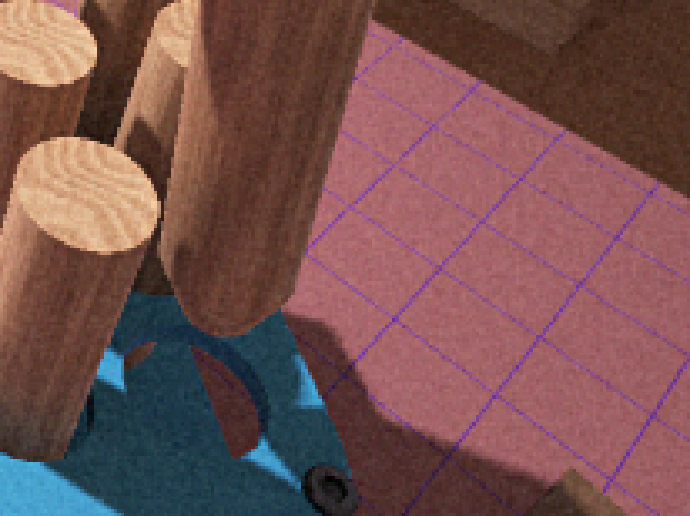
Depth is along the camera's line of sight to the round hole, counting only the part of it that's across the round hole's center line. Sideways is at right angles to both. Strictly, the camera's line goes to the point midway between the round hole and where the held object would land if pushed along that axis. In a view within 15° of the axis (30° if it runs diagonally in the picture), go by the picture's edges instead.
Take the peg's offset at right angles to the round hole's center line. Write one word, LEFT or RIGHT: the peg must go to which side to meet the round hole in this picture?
RIGHT
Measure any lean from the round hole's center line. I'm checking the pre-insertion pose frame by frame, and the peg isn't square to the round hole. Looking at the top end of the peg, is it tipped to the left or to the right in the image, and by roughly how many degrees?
To the left, about 8°
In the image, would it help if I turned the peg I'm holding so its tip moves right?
No
